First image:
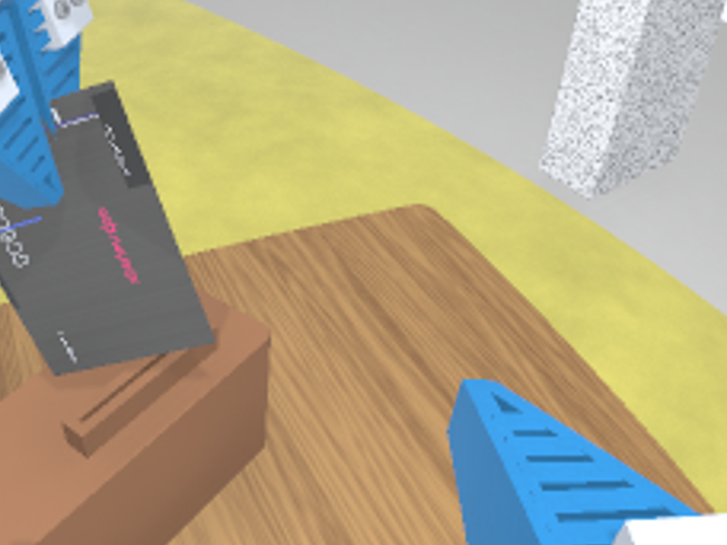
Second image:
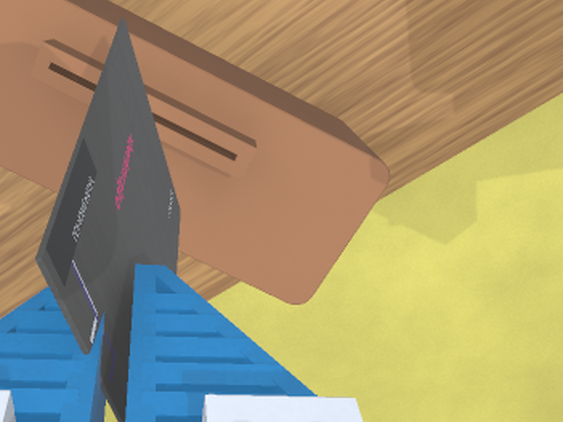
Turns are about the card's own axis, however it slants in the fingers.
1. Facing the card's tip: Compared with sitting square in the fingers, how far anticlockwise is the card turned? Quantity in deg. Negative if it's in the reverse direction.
-17
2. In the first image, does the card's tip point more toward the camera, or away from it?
away
